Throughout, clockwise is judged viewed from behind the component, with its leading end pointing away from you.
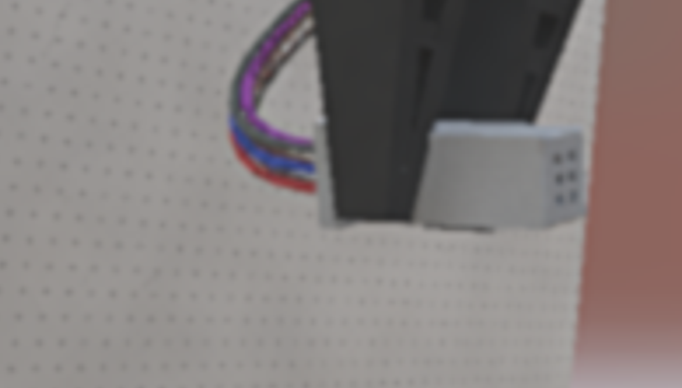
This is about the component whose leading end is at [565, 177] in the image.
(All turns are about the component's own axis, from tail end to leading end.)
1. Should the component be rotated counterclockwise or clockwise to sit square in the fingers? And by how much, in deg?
counterclockwise, 16 degrees

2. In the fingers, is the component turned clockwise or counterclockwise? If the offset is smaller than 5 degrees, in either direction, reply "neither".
clockwise
